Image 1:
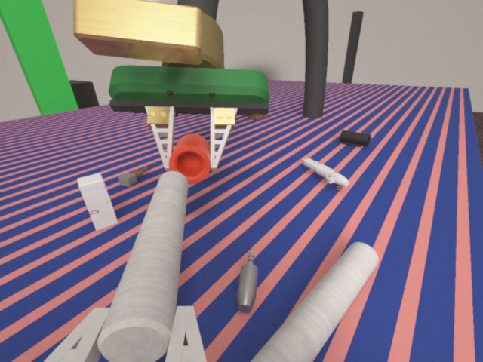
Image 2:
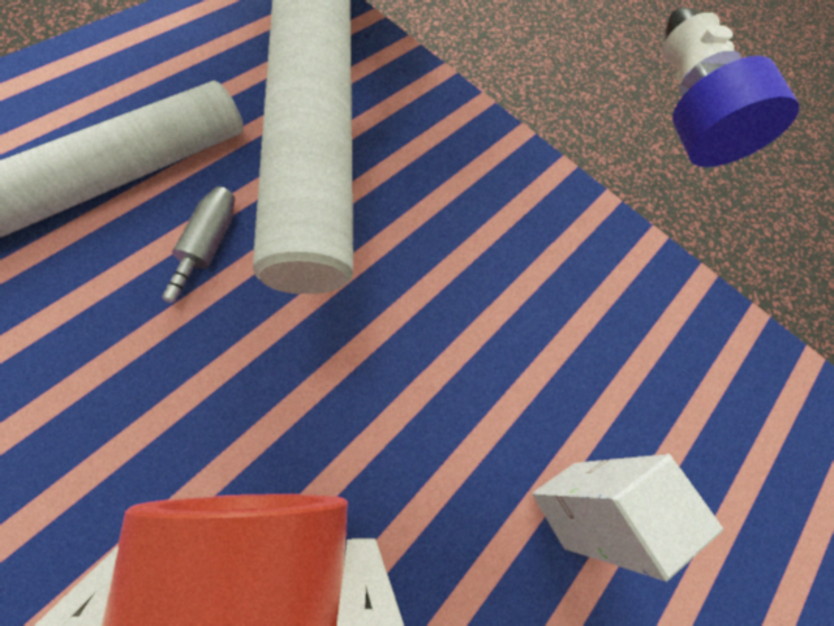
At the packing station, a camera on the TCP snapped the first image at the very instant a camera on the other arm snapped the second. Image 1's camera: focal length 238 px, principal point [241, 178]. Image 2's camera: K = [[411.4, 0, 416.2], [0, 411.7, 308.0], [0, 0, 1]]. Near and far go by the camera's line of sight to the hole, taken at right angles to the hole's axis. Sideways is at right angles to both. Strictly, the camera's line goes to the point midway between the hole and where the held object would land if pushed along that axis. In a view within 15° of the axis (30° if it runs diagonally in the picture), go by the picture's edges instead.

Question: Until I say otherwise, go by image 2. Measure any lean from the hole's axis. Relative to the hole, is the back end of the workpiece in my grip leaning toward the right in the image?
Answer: No
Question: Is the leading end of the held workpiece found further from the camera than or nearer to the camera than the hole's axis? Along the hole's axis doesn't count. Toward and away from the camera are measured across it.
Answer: nearer
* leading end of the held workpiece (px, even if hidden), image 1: [173, 183]
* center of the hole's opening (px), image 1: [189, 165]
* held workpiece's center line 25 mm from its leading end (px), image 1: [168, 204]
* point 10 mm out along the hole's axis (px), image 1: [188, 170]
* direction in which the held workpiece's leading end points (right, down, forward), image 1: [-0.16, -0.39, 0.90]
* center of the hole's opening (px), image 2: [246, 502]
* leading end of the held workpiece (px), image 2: [304, 279]
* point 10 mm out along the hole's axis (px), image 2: [254, 433]
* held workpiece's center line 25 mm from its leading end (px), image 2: [307, 162]
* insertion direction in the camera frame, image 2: [0.01, 0.94, -0.35]
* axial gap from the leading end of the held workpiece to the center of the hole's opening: 36 mm
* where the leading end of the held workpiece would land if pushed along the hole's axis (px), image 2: [282, 503]
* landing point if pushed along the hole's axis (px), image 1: [181, 162]
